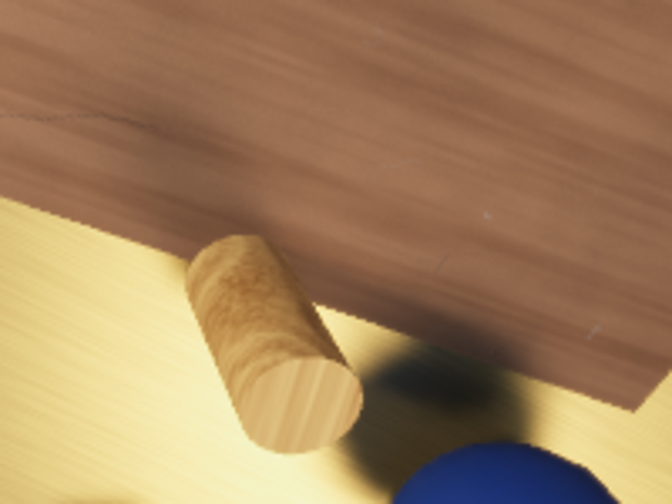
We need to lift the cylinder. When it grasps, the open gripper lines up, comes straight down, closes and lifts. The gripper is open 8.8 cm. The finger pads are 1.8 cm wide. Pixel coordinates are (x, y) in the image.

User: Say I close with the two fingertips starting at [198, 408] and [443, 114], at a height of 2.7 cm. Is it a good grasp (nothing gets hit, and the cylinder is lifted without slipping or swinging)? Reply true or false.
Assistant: true
